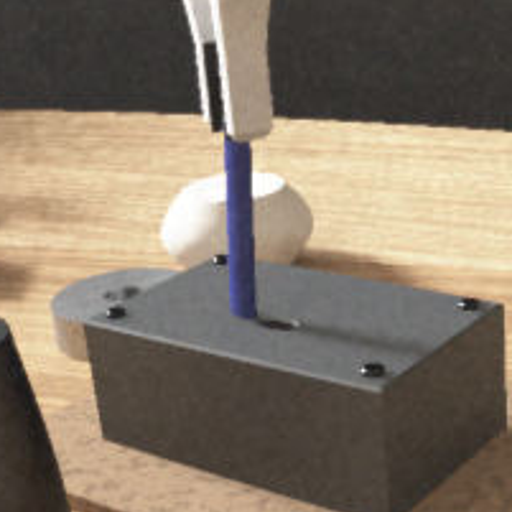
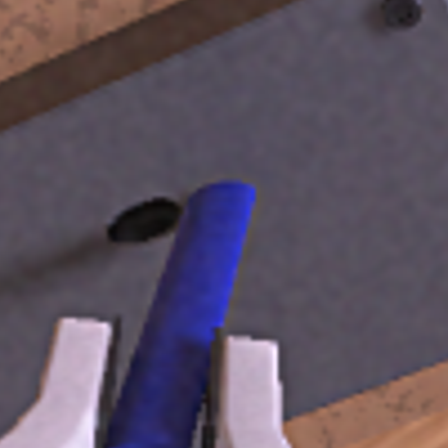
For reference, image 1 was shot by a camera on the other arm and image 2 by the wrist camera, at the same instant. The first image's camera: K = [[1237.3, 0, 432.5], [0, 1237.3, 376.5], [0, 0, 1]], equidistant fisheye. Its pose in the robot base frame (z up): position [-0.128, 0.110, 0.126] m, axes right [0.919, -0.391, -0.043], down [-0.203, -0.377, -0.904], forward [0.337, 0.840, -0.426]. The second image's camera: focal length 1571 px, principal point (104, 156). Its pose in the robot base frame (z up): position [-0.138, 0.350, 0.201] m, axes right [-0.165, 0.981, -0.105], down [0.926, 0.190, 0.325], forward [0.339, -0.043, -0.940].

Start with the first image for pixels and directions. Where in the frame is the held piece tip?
(243, 313)

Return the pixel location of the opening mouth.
(279, 324)

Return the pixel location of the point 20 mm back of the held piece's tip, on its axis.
(240, 228)

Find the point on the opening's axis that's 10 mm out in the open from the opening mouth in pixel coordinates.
(274, 280)

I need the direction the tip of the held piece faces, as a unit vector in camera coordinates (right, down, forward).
[-0.03, 0.88, 0.47]

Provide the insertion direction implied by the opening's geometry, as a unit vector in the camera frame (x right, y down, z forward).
[0.04, 0.90, 0.43]

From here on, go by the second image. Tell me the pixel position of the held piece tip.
(222, 196)

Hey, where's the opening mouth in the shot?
(143, 223)

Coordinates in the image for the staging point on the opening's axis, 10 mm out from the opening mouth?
(136, 255)

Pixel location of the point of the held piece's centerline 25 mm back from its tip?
(194, 287)

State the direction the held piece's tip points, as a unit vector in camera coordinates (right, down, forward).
[0.18, -0.35, 0.92]

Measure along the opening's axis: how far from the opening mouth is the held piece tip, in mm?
0.5 mm

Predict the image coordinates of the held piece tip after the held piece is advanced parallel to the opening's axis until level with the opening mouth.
(222, 194)

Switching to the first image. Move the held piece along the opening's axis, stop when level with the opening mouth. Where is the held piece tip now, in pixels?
(243, 316)

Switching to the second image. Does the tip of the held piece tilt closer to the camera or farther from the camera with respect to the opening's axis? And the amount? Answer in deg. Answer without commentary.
3 deg closer

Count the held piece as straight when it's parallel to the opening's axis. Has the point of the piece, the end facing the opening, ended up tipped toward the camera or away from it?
Toward the camera

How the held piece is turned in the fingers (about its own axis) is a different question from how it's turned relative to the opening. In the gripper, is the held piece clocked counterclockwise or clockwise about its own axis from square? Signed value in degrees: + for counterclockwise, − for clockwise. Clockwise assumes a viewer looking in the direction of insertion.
18

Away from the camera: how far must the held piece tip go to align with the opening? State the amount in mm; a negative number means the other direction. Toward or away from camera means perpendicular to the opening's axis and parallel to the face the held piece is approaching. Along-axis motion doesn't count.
5.3

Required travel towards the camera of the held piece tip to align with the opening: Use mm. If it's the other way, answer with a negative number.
-5.3

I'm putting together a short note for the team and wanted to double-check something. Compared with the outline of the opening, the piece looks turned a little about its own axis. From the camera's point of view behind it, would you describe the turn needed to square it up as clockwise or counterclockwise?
Counterclockwise

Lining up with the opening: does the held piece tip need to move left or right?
Left

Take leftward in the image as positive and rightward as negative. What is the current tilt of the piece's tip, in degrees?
-4°

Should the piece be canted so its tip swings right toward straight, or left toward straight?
Left

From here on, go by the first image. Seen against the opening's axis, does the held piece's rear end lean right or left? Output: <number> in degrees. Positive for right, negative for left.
4

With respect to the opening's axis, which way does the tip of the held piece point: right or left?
Left
